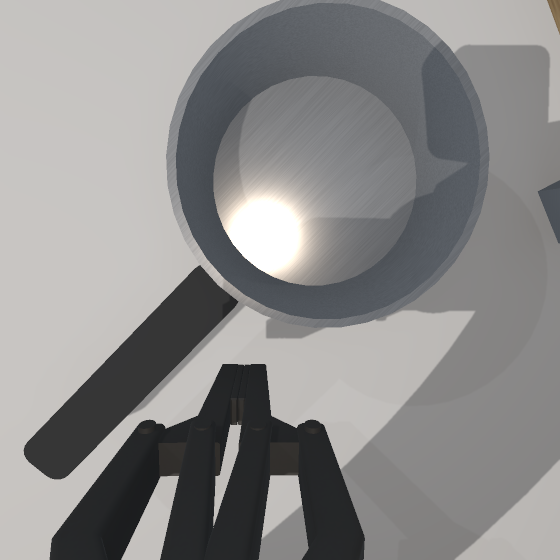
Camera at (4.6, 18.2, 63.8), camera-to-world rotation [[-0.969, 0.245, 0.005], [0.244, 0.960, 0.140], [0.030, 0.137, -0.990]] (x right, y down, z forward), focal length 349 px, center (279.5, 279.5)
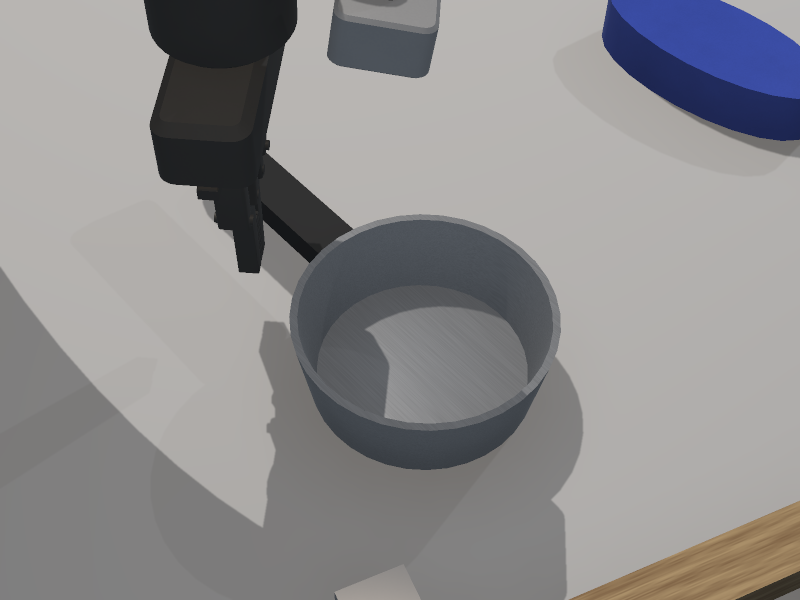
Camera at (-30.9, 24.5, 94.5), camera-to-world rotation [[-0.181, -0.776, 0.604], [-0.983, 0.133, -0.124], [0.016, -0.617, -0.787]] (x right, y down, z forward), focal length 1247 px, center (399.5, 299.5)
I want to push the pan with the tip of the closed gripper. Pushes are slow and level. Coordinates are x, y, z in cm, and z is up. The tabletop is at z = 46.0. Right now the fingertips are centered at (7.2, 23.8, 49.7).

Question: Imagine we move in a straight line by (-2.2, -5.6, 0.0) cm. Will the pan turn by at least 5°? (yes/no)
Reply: yes

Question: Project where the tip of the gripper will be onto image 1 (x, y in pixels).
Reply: (260, 232)

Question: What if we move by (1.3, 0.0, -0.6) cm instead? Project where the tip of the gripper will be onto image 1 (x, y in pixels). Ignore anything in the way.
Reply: (216, 376)

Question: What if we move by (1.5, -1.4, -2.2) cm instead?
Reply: (210, 336)
